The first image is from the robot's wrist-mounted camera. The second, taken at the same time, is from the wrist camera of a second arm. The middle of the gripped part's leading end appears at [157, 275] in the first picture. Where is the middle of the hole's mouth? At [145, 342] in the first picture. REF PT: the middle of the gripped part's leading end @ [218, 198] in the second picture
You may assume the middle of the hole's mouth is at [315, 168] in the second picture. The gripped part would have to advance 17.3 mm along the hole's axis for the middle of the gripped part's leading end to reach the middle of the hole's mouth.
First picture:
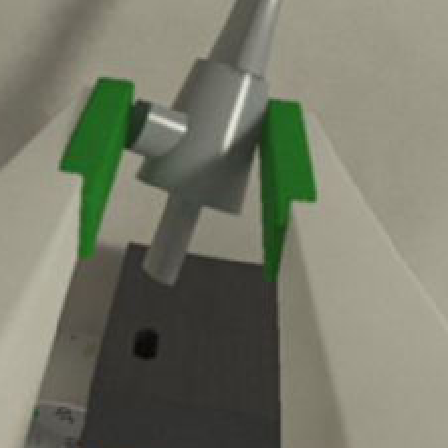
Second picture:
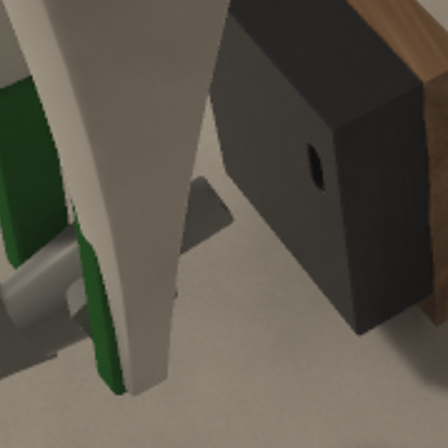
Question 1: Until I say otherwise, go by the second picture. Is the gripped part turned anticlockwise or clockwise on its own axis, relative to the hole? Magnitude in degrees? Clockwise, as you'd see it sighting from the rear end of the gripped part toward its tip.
Anticlockwise, 17°
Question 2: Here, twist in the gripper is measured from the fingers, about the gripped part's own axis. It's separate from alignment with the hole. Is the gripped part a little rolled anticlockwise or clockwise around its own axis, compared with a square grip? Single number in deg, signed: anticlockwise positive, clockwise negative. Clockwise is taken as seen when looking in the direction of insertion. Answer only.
+20
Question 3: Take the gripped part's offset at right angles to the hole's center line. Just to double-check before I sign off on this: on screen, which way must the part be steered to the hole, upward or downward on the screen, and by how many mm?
Downward, 3.0 mm
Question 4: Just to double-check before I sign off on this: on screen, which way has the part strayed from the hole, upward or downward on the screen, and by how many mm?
Upward, 3.0 mm
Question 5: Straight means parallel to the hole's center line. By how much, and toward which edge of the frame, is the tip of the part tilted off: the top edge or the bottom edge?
4° toward the top edge
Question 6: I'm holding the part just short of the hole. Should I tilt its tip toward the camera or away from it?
Away from the camera.
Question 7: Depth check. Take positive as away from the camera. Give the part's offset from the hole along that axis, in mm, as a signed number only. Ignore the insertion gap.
-4.3
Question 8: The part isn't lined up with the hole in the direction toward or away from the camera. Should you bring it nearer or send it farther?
Farther
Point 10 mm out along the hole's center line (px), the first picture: [154, 296]
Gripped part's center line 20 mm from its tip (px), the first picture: [200, 161]
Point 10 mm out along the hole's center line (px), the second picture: [262, 197]
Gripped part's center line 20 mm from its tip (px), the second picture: [109, 266]
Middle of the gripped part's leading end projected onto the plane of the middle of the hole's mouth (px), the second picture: [313, 147]
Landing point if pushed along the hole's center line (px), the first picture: [141, 359]
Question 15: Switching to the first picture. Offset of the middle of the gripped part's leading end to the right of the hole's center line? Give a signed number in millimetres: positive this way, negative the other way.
-0.2
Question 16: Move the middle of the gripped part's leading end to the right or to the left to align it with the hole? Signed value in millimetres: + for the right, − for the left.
+0.2
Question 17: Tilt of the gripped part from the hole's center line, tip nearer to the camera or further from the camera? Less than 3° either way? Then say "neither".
Nearer
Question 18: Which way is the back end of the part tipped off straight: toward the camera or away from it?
The back end is tipped away from the camera.
